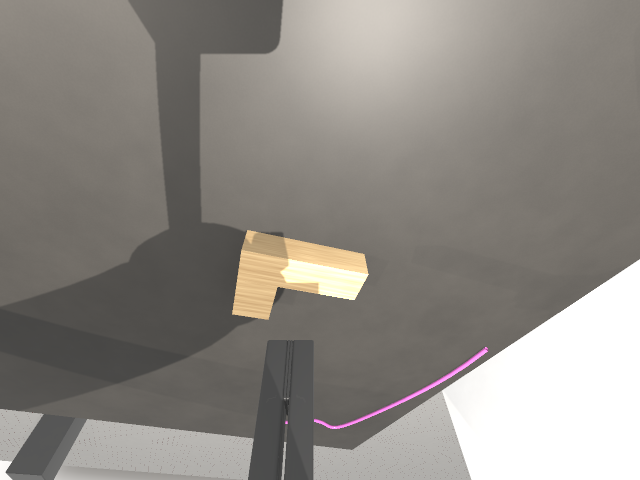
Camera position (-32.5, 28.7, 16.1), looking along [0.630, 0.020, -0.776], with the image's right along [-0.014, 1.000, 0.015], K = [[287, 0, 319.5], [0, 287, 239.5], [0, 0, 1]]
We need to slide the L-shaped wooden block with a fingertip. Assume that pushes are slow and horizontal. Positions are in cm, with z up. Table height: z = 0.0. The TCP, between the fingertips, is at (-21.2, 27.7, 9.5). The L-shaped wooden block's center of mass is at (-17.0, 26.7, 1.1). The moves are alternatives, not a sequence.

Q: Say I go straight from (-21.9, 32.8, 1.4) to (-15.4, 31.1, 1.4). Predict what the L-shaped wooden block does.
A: It slides, and turns clockwise by about 35° (seen from above).

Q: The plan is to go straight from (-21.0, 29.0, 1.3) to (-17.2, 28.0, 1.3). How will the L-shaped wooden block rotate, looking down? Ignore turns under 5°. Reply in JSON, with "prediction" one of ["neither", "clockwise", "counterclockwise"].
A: {"prediction": "clockwise"}

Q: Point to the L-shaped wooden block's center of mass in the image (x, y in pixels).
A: (287, 274)

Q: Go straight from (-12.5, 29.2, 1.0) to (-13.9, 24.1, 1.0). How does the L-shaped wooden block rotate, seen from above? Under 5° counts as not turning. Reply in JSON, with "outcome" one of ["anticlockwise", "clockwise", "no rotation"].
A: {"outcome": "clockwise"}

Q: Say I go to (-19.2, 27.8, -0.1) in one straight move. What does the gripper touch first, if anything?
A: The L-shaped wooden block

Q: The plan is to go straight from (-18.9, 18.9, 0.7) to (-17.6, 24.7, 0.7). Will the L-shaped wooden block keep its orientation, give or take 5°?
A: Yes
